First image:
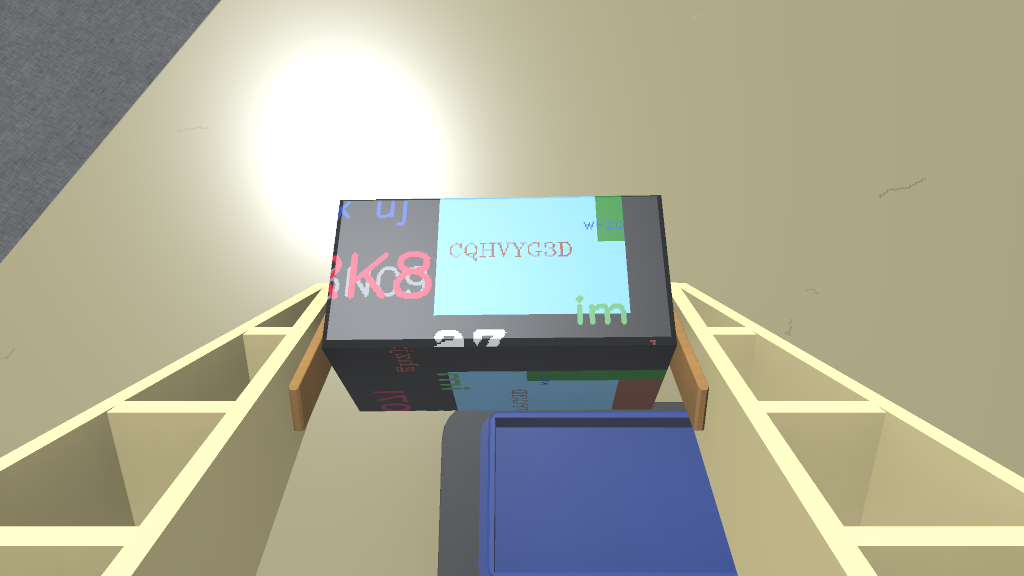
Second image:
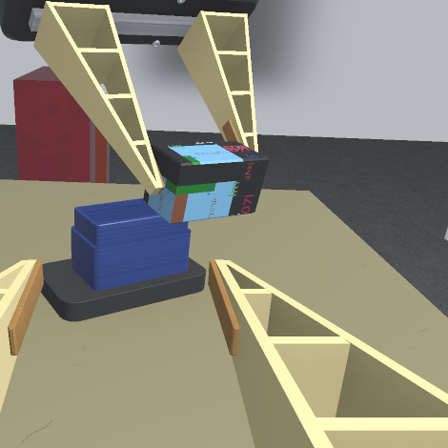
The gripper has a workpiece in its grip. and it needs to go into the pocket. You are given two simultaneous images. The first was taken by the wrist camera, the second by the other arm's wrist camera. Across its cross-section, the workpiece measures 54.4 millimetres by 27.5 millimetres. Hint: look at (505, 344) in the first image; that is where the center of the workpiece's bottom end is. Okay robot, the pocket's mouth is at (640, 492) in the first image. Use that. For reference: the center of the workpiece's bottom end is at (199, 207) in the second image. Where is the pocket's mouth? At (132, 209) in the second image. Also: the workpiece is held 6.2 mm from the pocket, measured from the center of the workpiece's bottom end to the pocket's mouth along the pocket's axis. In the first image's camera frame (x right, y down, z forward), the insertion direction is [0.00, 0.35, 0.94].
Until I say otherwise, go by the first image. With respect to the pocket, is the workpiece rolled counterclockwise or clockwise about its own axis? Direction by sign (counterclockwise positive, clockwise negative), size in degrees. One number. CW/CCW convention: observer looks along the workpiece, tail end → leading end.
0
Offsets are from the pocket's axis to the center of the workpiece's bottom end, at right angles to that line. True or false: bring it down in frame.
True
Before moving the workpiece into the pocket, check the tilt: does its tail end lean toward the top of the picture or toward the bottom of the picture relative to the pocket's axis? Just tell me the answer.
Up
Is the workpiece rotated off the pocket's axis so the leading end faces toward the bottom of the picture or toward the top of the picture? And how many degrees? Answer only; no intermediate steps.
Down, 7°
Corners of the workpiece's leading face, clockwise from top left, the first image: (377, 288), (635, 285), (645, 406), (366, 408)
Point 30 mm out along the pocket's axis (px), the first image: (670, 471)
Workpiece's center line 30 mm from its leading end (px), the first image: (499, 269)
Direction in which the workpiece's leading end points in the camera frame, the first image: [0.03, 0.47, 0.88]
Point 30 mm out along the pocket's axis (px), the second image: (134, 155)
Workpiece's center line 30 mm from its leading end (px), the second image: (210, 153)
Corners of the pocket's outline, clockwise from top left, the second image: (76, 207), (161, 196), (187, 210), (97, 224)
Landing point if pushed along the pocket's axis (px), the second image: (198, 218)
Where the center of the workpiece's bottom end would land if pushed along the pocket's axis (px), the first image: (505, 353)
